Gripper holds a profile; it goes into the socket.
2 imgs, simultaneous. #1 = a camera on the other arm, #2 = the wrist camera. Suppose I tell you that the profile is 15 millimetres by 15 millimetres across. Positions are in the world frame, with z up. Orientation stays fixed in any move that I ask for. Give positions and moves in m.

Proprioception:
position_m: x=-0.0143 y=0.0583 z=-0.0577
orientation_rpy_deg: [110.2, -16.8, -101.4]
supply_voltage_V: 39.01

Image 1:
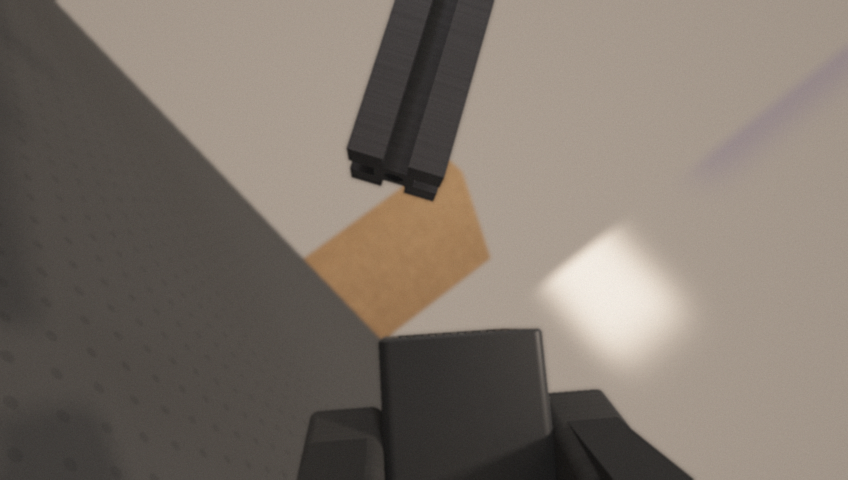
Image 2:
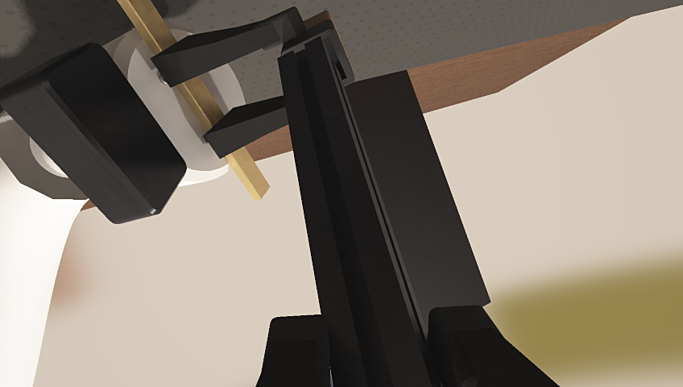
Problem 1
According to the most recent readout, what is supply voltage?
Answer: 39.01 V
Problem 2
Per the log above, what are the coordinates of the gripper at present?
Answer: x=-0.0143 y=0.0583 z=-0.0577
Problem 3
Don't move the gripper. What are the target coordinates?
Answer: x=-0.0143 y=0.0583 z=-0.0577
